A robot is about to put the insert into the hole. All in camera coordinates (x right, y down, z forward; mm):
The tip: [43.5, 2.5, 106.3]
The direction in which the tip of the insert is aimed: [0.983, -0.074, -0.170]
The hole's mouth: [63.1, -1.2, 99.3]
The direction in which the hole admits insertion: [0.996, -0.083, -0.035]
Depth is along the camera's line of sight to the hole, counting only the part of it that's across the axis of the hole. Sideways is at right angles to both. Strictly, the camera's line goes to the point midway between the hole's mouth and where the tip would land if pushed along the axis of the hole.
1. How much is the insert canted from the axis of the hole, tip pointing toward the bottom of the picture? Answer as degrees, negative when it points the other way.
1
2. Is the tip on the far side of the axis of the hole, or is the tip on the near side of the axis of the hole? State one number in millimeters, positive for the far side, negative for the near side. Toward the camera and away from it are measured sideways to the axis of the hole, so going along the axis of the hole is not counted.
6.4
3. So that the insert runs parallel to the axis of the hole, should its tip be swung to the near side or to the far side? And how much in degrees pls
Far side, 8°
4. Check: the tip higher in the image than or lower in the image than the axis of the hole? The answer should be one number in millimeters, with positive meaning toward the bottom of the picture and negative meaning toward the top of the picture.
1.7
